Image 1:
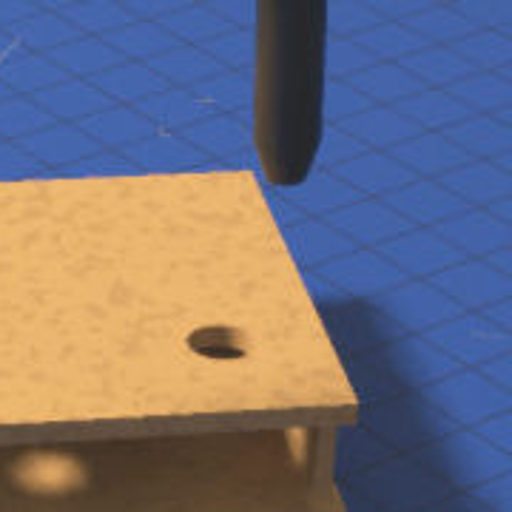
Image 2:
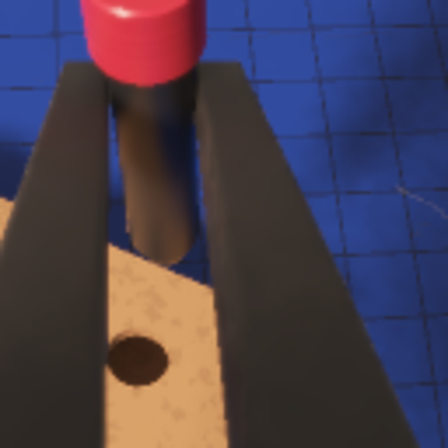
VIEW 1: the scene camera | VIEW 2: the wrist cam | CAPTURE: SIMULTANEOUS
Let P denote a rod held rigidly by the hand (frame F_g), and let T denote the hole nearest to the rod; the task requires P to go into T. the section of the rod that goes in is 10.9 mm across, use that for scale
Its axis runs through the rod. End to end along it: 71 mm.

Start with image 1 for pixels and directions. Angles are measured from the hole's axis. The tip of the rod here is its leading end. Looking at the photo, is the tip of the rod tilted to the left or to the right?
To the right.
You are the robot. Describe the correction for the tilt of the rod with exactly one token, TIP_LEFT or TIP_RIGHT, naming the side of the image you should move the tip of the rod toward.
TIP_LEFT
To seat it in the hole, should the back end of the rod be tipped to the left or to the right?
right
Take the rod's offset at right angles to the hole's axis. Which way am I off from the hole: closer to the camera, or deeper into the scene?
Deeper into the scene.
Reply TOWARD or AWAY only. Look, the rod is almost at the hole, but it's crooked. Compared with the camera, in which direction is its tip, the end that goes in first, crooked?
TOWARD
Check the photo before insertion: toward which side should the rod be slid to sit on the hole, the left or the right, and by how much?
The left, 8.2 mm
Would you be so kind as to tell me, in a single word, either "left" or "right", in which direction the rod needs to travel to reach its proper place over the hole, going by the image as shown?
left
